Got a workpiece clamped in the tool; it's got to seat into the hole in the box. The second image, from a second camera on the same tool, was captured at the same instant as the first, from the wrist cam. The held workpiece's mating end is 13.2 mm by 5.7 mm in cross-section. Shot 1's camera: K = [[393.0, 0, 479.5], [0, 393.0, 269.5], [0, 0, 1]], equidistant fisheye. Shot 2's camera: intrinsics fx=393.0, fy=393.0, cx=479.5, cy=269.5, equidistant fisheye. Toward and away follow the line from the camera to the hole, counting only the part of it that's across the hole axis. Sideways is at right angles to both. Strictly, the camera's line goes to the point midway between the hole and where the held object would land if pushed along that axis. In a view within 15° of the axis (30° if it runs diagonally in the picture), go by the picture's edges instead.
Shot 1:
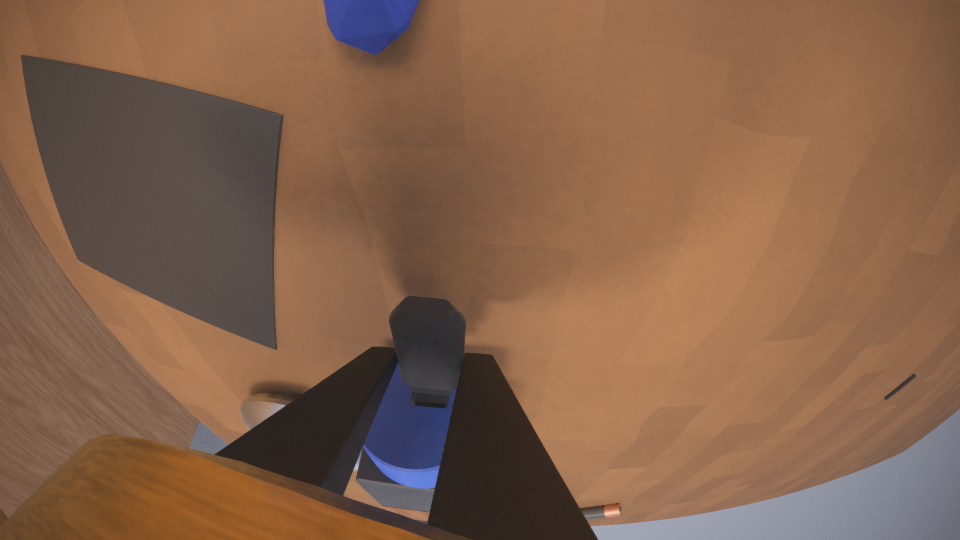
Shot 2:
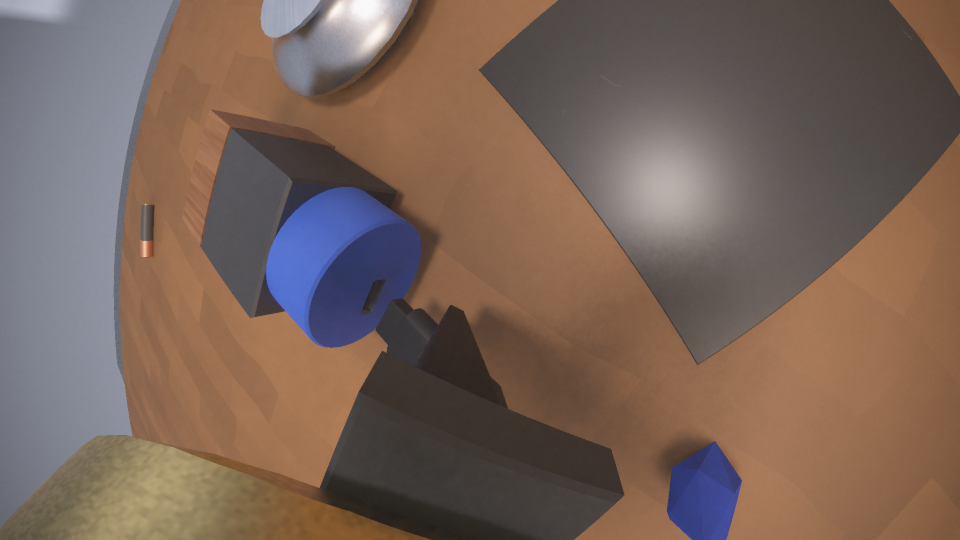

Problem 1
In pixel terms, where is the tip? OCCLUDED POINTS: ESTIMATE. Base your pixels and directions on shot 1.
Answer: [432, 386]
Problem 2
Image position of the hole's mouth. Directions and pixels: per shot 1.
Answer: [429, 399]
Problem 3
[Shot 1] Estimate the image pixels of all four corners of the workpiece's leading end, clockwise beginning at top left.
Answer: [414, 377], [453, 381], [451, 396], [411, 392]
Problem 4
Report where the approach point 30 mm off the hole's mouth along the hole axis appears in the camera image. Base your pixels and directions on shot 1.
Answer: [418, 351]
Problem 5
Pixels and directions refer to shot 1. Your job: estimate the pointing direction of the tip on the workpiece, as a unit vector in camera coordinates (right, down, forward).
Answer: [-0.07, 0.65, 0.75]
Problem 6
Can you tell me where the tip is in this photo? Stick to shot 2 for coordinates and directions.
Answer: [388, 314]
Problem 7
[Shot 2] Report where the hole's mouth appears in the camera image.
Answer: [372, 297]
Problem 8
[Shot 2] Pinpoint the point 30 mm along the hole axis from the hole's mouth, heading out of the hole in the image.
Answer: [442, 356]
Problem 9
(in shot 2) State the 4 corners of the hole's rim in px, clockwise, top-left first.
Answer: [374, 280], [386, 278], [372, 313], [359, 316]
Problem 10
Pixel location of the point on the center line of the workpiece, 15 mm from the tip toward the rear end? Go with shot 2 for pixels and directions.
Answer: [419, 347]
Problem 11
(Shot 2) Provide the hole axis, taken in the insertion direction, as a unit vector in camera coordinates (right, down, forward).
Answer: [-0.77, -0.54, 0.34]
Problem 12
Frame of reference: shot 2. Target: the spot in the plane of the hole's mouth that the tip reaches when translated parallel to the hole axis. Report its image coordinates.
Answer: [373, 301]
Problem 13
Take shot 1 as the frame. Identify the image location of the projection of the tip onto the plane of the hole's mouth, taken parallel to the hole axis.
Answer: [434, 396]
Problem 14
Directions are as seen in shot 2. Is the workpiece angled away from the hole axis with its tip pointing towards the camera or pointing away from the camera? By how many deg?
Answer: away, 2°
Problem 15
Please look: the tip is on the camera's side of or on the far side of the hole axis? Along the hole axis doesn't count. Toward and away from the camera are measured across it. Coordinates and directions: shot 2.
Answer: far side
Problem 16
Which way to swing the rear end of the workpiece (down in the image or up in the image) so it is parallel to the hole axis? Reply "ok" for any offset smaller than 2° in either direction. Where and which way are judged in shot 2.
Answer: up
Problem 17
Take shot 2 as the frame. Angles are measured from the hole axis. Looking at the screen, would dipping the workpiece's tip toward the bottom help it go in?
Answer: Yes
